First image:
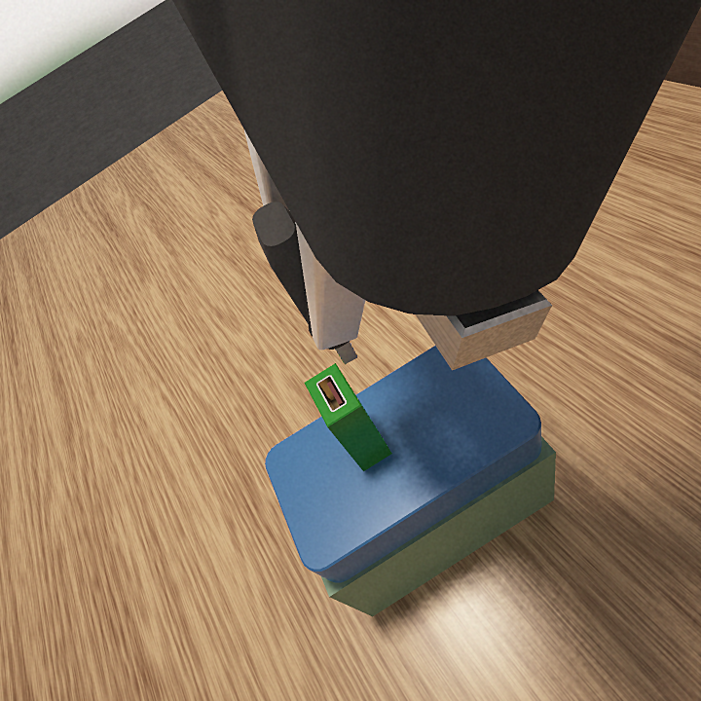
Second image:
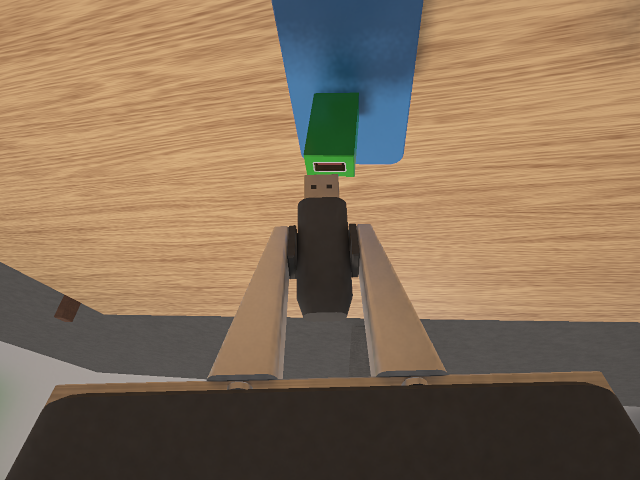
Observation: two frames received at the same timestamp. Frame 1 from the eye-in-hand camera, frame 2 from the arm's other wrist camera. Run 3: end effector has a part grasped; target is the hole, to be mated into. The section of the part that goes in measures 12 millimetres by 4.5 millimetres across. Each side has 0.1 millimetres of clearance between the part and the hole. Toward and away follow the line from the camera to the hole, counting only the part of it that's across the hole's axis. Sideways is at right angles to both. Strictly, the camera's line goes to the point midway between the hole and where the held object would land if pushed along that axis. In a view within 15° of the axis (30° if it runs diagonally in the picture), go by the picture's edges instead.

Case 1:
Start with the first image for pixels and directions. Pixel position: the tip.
[343, 346]
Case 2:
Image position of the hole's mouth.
[331, 393]
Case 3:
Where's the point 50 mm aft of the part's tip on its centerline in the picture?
[275, 228]
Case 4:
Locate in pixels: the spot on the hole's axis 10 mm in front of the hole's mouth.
[319, 376]
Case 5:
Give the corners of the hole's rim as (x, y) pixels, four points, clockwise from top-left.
[317, 383], [330, 376], [345, 402], [332, 411]
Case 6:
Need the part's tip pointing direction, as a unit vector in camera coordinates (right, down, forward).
[0.26, 0.47, 0.84]
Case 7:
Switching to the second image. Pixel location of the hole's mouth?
[329, 166]
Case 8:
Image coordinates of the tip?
[321, 178]
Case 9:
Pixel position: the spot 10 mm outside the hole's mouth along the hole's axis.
[327, 186]
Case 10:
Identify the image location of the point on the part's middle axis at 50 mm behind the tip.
[325, 312]
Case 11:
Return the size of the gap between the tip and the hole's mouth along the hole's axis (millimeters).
15.3 mm
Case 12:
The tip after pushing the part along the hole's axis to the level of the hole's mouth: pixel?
[325, 147]
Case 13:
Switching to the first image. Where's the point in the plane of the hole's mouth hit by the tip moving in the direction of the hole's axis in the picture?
[359, 373]
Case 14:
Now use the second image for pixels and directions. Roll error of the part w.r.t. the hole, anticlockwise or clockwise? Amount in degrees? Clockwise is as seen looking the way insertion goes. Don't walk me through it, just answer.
Clockwise, 4°
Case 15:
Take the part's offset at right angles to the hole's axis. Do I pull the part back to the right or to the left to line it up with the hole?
right
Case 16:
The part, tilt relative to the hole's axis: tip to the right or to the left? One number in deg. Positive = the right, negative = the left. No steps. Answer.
-7
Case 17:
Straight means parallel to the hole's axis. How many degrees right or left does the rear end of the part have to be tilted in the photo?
7° left.
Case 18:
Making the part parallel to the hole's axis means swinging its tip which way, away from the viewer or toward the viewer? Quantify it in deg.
Toward, 1°
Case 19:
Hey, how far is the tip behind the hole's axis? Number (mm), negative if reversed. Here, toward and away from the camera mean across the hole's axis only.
-10.6
